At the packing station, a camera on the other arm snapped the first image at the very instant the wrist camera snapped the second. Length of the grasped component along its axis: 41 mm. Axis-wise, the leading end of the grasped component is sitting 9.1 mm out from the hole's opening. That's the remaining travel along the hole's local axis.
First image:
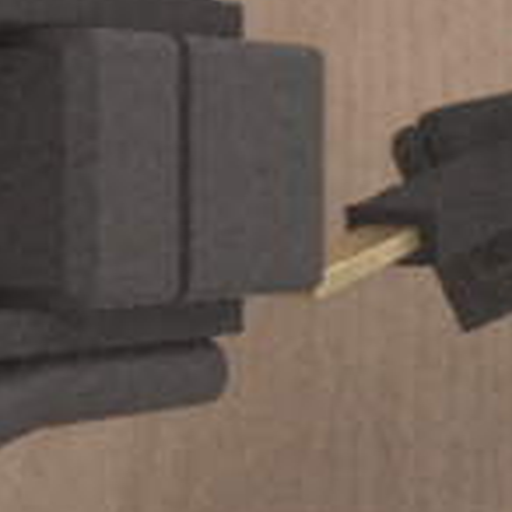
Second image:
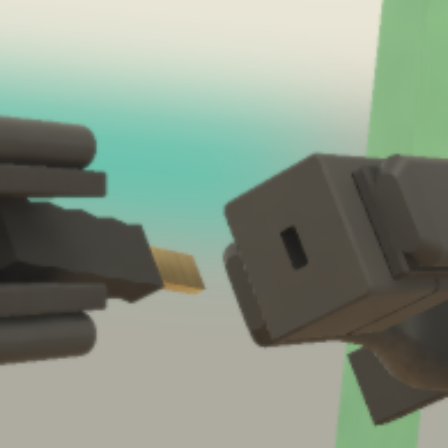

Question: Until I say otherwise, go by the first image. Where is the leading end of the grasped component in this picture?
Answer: (288, 286)
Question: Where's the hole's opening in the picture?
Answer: (205, 168)
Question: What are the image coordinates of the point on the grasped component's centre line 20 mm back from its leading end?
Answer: (437, 214)
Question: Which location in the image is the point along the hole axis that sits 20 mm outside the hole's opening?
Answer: (369, 168)
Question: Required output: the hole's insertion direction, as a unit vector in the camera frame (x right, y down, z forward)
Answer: [-0.51, 0.00, -0.86]
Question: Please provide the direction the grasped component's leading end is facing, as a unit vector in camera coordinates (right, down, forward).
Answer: [-0.51, 0.21, -0.84]
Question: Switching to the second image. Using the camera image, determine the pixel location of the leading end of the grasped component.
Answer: (193, 275)
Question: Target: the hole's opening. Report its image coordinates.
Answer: (294, 247)
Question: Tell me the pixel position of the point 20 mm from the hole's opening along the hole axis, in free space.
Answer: (185, 248)
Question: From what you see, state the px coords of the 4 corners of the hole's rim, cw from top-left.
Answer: (279, 232), (294, 224), (309, 263), (294, 271)
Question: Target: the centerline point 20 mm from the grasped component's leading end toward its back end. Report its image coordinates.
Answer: (105, 257)
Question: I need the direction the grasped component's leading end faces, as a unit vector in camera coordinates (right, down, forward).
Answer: [0.43, 0.08, 0.90]
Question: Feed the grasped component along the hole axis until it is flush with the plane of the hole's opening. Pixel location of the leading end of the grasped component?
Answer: (241, 273)
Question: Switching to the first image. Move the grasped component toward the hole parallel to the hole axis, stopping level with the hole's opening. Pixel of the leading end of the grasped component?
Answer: (208, 293)
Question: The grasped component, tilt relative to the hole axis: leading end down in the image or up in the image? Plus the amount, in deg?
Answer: 12° down
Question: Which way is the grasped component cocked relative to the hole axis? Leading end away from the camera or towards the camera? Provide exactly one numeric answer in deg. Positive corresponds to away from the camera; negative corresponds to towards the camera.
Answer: +1
